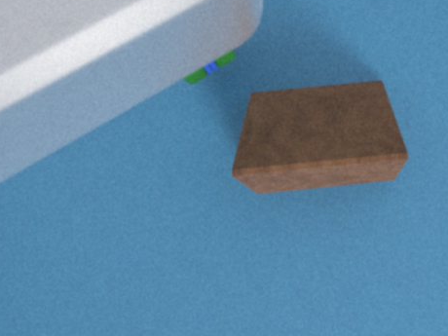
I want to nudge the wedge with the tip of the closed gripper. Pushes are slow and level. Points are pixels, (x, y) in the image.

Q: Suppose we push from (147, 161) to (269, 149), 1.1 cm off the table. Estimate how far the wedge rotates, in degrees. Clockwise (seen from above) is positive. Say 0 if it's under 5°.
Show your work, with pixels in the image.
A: In the image, it goes mostly right.
The center of mass is at (321, 142).
The push's line passes through the center of mass.
Pushing right, through the center of mass, slides it with almost no turn.
Answer: 0
